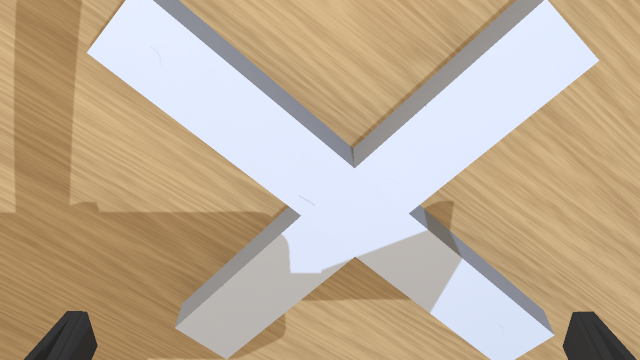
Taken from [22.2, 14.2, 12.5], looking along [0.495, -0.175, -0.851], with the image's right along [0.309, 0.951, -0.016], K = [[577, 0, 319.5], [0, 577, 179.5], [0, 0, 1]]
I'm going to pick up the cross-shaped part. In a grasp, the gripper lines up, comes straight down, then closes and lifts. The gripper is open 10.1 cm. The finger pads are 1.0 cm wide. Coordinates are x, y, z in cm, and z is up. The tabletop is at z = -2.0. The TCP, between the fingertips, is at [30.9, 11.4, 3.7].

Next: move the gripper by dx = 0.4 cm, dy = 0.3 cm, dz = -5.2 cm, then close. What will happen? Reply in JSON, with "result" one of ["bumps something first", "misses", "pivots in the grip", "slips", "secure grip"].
{"result": "secure grip"}

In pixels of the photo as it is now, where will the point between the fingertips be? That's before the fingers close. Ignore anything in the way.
[343, 204]

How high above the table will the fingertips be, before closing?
0.5 cm

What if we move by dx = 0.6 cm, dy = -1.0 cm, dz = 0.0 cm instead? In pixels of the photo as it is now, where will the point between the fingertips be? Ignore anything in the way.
[294, 356]

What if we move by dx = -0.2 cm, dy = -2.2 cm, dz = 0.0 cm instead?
[227, 344]

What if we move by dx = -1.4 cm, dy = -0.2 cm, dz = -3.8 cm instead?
[305, 184]

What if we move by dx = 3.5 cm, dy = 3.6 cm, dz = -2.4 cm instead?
[496, 323]

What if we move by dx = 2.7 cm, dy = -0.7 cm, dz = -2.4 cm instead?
[332, 336]

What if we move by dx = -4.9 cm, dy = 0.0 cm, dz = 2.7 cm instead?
[214, 229]
